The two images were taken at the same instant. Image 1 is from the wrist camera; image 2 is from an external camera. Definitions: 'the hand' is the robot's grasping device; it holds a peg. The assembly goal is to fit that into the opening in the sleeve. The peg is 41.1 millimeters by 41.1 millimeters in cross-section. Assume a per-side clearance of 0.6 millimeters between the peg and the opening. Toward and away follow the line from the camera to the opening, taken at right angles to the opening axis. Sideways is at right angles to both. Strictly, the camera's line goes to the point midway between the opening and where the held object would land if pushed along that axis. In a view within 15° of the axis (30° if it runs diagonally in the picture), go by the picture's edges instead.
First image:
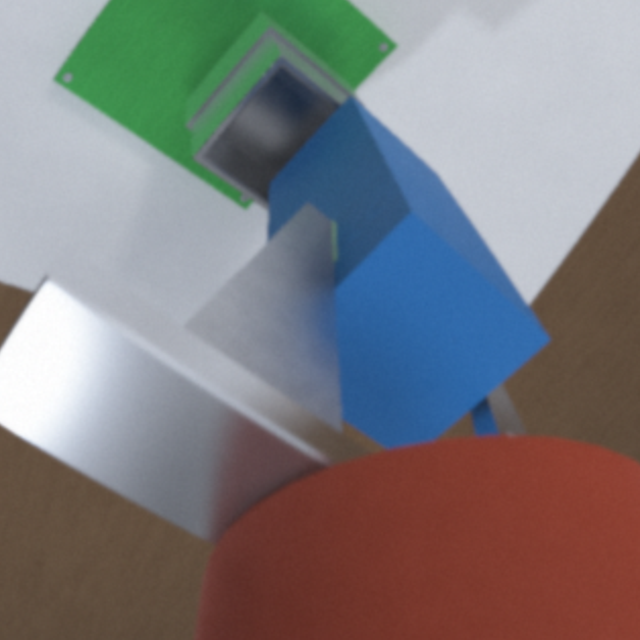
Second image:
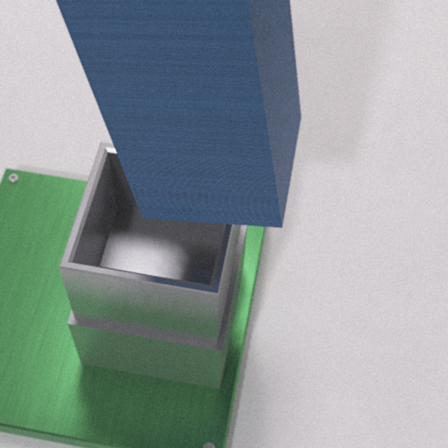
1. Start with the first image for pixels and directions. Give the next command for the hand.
Tilt the peg's rear end 4 degrees to the right and 9 degrees further from the camera, pivoting on its leading end. Move the peg 1.7 cm to the left and 1.3 cm nearer to the camera. Then guide it straight in.
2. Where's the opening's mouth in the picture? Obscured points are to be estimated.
(287, 146)
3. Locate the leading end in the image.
(354, 177)
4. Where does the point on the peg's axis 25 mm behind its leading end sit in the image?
(362, 202)
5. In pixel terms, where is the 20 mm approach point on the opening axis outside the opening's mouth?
(295, 169)
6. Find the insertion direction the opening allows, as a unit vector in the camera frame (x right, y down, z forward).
[-0.18, -0.59, 0.79]
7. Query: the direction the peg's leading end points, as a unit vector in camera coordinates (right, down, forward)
[-0.06, -0.49, 0.87]
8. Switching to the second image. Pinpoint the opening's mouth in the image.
(156, 213)
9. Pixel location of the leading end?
(224, 166)
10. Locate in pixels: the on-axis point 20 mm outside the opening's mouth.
(152, 175)
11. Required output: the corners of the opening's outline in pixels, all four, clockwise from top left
(107, 149), (234, 170), (210, 283), (71, 259)
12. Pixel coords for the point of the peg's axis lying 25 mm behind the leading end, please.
(210, 109)
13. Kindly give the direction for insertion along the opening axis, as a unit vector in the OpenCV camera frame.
[-0.02, 0.52, 0.85]
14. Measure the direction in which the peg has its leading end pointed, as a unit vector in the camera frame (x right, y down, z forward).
[0.15, 0.55, 0.82]
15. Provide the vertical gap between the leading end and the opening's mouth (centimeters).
1.7
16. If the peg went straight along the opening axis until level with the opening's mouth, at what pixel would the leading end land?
(222, 198)
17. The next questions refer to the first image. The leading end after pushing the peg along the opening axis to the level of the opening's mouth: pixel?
(344, 158)
